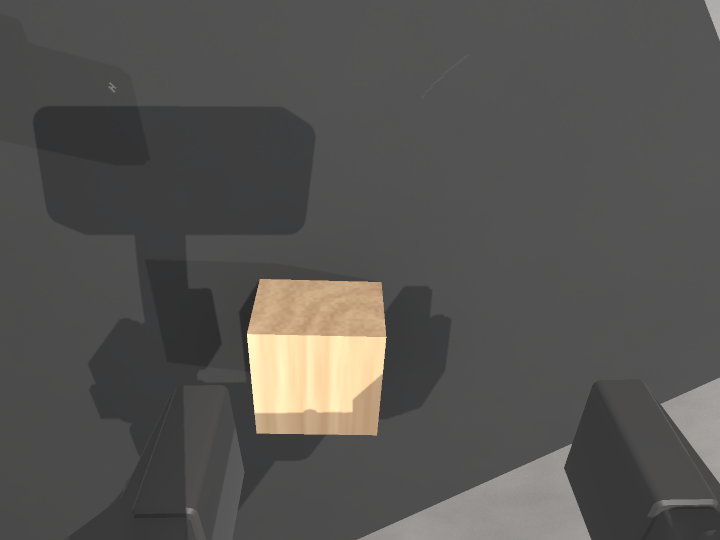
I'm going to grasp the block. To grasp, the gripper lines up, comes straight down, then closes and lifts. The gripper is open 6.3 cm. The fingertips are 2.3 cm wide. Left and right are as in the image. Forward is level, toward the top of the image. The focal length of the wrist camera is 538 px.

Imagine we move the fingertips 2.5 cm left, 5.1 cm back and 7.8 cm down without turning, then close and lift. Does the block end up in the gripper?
Yes
